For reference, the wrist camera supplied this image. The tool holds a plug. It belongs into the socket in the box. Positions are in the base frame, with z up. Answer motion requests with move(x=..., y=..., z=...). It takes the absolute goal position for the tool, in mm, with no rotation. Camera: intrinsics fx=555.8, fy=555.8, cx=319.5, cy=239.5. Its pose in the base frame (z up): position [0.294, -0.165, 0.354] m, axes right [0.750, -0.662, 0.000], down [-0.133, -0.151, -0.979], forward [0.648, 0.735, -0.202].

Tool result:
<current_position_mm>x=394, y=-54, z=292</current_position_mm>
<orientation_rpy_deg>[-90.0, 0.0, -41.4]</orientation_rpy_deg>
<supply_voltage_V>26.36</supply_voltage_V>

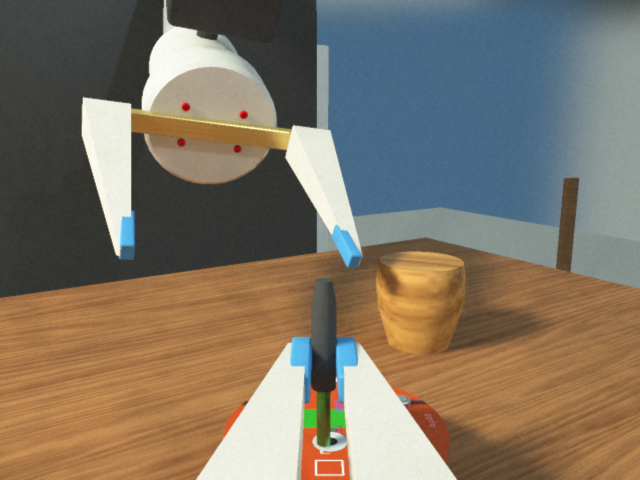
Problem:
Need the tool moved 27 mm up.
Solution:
move(x=394, y=-54, z=319)
